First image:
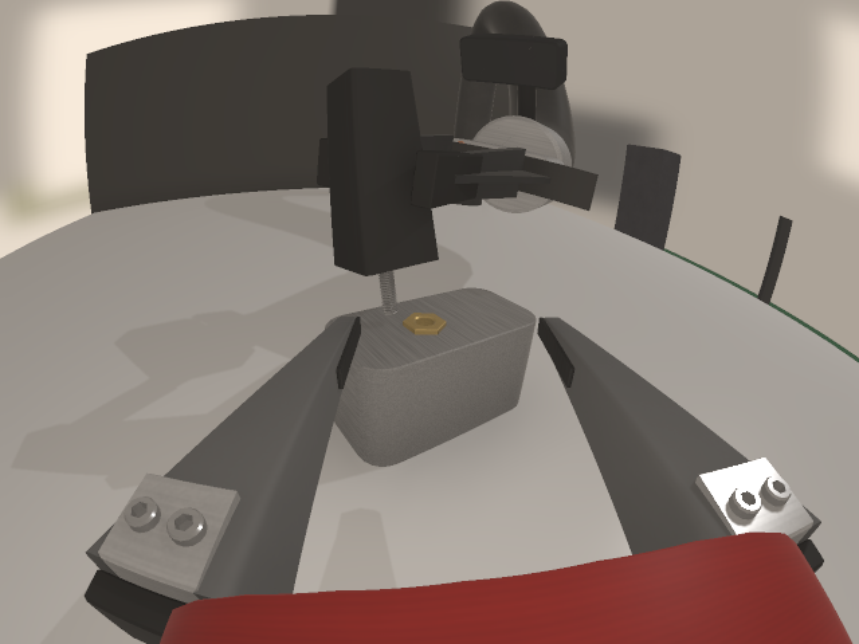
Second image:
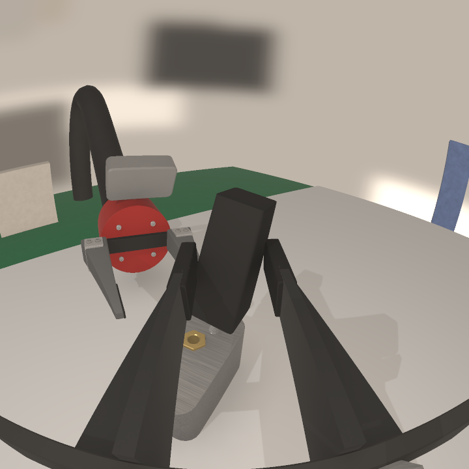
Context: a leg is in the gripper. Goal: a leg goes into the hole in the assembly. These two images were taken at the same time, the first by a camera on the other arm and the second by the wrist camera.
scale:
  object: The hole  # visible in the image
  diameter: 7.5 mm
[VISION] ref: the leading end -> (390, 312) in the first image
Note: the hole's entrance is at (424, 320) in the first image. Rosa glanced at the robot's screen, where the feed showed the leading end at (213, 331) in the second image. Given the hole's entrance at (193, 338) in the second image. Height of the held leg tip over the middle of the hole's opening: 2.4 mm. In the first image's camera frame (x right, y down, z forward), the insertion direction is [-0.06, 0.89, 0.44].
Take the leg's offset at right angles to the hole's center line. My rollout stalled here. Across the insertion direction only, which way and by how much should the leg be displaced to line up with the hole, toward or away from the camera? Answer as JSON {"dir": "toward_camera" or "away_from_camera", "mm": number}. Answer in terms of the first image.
{"dir": "toward_camera", "mm": 1.4}
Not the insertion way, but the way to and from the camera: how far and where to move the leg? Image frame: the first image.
1.4 mm closer to the camera
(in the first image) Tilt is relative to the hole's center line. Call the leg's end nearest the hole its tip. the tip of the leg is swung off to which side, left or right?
right
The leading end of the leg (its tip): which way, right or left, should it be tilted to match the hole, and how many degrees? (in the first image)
Left, 7.7°
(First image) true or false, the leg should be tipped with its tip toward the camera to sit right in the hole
false
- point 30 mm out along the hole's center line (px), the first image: (429, 245)
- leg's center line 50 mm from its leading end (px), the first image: (376, 181)
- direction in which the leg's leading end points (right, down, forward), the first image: [0.08, 0.93, 0.36]
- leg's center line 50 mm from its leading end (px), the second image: (230, 267)
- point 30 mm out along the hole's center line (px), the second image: (191, 303)
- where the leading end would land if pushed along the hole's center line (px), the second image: (213, 333)
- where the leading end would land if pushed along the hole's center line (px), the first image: (390, 317)
